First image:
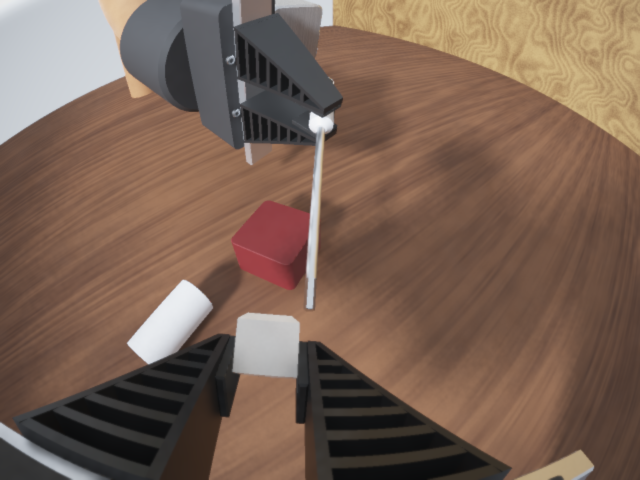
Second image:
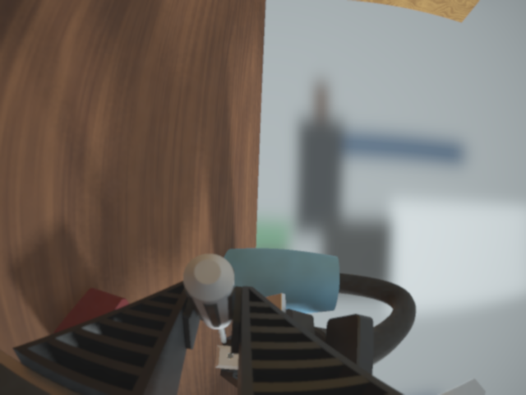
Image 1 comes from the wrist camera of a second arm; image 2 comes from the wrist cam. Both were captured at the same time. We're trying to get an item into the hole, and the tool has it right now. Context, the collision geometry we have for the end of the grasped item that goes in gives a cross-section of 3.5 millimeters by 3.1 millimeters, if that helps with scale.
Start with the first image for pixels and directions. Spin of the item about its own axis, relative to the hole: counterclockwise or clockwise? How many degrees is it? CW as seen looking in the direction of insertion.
Unclear from this view: somewhere between 27° clockwise and 12° counterclockwise. A closer look or another angle would help.
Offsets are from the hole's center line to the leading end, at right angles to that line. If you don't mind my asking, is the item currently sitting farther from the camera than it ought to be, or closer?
farther
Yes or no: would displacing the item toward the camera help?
Yes
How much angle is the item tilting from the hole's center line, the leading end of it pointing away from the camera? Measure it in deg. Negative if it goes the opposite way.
-1
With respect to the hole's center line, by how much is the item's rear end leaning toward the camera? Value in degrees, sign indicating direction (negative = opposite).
-1
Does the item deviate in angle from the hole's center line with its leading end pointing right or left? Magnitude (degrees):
Left, 1°
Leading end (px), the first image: [309, 310]
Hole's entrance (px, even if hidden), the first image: [275, 319]
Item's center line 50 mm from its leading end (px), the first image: [317, 179]
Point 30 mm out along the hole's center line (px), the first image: [283, 225]
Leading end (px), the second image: [223, 340]
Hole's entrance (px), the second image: [230, 355]
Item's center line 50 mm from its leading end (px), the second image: [220, 329]
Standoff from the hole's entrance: 4.5 mm
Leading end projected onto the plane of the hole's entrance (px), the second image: [223, 341]
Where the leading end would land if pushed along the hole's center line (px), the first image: [308, 324]
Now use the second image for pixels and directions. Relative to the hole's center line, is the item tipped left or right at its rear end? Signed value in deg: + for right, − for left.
-1
